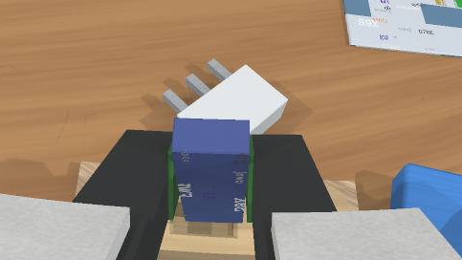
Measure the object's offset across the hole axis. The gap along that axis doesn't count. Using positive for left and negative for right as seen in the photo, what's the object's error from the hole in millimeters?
-2.2 mm

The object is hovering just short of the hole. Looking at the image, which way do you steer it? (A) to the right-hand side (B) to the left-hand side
B

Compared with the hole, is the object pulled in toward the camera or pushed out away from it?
Pulled in

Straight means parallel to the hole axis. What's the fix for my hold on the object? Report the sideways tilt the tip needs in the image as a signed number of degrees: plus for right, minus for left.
-6°

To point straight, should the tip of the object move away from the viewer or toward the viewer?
toward

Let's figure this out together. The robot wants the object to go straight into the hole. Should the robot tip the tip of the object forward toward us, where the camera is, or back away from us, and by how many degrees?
Forward toward us, 6 degrees.
